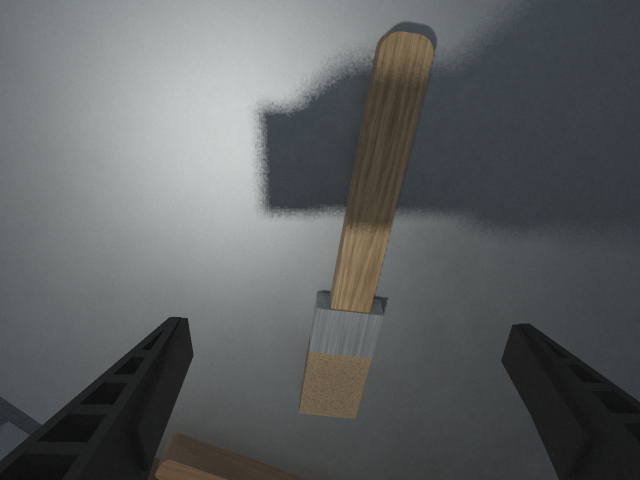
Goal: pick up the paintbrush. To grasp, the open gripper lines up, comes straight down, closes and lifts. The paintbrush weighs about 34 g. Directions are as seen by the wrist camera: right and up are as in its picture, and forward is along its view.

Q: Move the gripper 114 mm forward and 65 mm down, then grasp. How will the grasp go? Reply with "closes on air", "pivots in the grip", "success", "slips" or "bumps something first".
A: success

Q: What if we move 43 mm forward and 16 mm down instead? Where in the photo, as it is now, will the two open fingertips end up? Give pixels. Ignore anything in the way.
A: (227, 350) and (453, 354)

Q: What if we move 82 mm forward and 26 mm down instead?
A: (246, 349) and (426, 352)

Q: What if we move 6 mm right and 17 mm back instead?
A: (194, 354) and (567, 361)

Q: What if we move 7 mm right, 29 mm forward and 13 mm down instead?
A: (239, 354) and (488, 359)

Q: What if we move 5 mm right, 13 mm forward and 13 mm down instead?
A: (221, 369) and (502, 374)

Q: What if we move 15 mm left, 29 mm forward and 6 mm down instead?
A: (175, 333) and (423, 337)

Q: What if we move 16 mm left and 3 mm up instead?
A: (132, 324) and (447, 330)
